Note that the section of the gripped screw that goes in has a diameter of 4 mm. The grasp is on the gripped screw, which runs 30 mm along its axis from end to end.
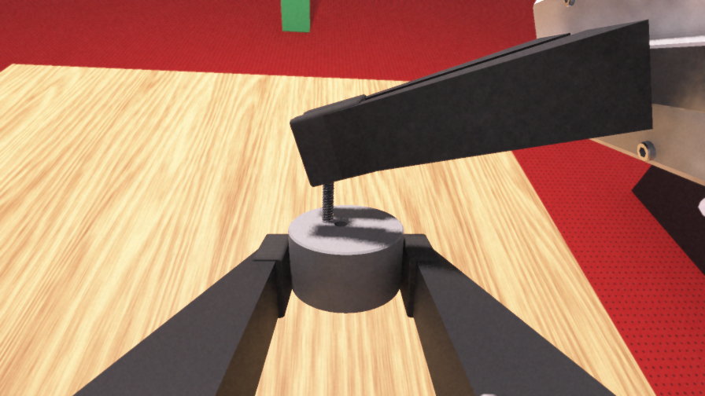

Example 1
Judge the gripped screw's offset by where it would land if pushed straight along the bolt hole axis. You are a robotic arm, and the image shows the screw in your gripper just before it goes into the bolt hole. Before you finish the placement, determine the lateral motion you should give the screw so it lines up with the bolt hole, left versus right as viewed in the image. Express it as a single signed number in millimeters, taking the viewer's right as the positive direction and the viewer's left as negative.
+4 mm

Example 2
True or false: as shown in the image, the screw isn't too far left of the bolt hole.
False

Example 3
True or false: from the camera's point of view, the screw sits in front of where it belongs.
False

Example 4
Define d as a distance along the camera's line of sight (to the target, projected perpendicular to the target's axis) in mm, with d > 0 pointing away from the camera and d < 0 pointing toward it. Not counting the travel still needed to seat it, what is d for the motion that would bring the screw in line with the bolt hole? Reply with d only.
-3

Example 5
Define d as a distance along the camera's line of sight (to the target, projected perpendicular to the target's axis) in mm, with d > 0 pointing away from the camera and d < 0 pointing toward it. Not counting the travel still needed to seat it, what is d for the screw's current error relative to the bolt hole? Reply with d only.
3
